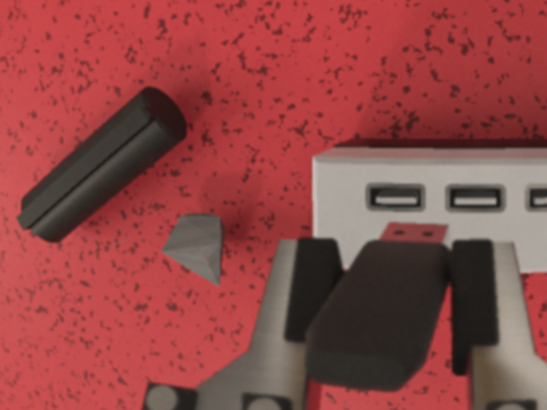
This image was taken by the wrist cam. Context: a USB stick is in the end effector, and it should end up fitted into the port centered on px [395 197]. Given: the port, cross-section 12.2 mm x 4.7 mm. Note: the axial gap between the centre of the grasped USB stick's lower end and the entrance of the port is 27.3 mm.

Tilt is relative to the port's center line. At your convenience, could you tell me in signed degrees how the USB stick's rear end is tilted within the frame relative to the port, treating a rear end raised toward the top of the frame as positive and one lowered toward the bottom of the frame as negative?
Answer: -9°
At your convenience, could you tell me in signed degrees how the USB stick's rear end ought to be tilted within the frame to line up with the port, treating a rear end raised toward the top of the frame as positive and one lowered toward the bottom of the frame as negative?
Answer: +9°
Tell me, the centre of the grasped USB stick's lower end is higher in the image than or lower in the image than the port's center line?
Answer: lower
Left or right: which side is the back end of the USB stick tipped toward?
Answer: Left
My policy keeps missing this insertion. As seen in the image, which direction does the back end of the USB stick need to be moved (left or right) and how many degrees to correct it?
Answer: Right, 4 degrees
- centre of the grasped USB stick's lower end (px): (418, 233)
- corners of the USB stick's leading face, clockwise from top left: (388, 221), (449, 223), (449, 244), (389, 242)
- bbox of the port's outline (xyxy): [370, 187, 421, 207]
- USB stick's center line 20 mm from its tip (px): (398, 277)
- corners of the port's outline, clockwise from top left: (370, 187), (421, 188), (421, 207), (370, 206)
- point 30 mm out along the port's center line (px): (375, 223)
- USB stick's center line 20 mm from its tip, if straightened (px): (407, 260)
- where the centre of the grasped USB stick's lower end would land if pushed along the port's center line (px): (429, 207)
